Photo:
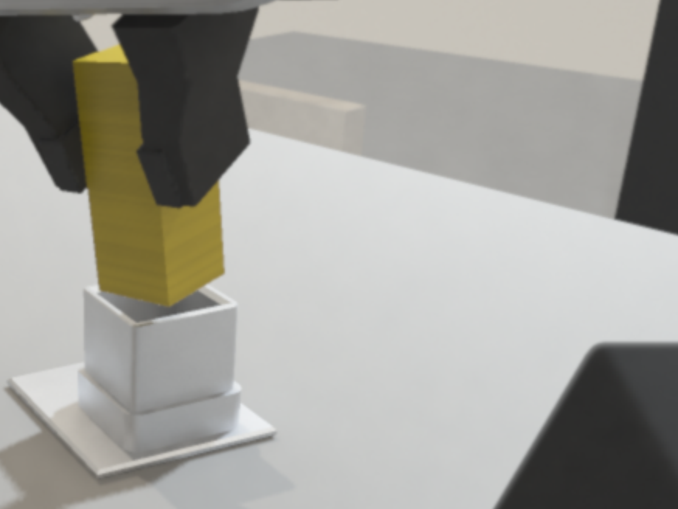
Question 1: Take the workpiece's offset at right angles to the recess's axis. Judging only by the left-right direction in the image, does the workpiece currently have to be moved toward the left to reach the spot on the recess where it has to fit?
Yes
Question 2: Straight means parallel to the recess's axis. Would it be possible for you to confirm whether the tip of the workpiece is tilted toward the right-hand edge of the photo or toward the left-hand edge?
It is tilted toward the right-hand edge.
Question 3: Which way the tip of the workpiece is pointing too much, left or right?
It points too much to the right.
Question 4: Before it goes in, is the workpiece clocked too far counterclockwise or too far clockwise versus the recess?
counterclockwise
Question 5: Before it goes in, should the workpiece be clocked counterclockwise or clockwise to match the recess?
clockwise
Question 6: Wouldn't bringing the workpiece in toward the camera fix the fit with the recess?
No
